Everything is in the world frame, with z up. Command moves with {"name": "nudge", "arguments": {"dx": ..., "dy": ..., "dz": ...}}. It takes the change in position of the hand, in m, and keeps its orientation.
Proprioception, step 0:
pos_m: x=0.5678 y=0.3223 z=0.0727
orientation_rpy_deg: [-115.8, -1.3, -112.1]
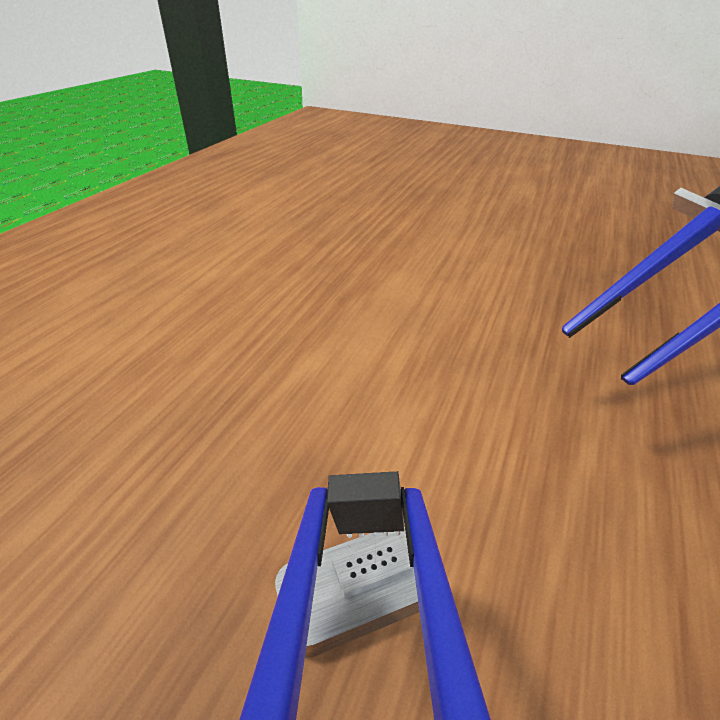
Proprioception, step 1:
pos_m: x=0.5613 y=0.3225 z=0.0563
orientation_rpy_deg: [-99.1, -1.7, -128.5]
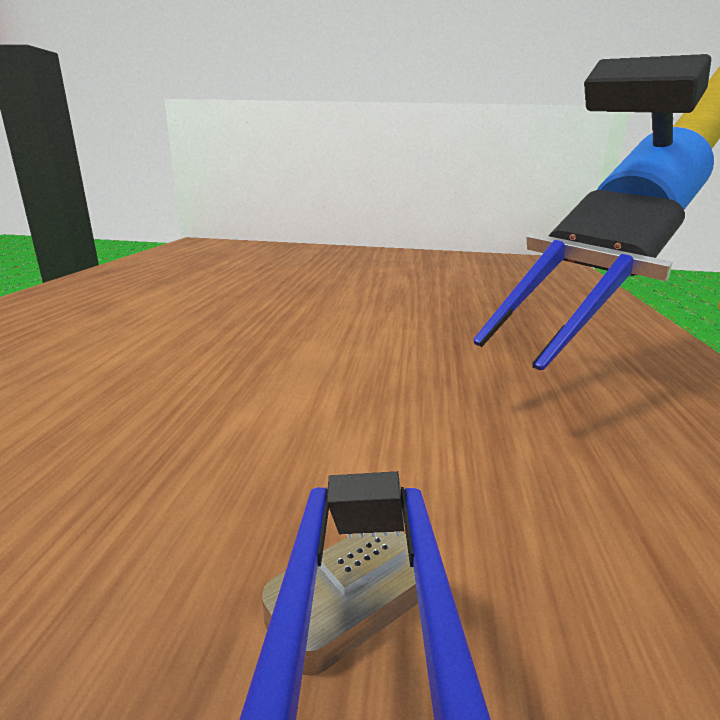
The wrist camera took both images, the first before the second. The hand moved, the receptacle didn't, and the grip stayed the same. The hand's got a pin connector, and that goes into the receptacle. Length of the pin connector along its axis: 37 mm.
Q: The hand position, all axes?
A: x=0.5613 y=0.3225 z=0.0563
